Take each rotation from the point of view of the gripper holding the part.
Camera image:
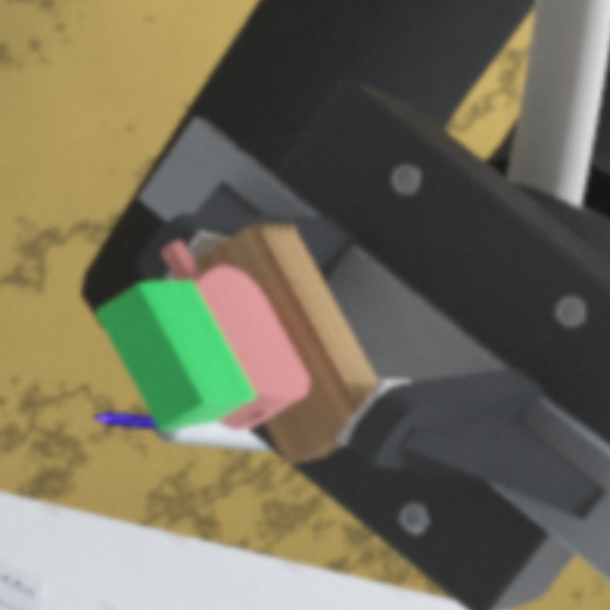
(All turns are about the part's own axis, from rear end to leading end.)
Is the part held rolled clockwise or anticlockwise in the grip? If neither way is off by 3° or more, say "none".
Anticlockwise
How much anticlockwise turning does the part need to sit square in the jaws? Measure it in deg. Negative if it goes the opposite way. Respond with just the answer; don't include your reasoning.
-23
